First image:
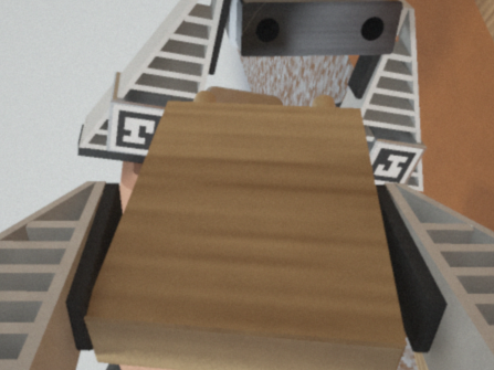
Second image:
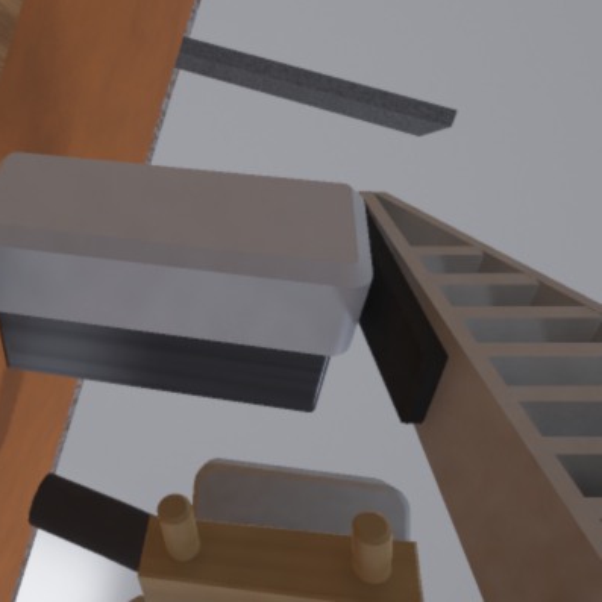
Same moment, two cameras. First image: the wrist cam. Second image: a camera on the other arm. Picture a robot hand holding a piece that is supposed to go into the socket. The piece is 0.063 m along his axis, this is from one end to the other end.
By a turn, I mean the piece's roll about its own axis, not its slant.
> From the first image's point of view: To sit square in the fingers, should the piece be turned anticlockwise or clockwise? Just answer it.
Clockwise
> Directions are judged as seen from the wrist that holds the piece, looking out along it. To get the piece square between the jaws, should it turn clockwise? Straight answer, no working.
Yes
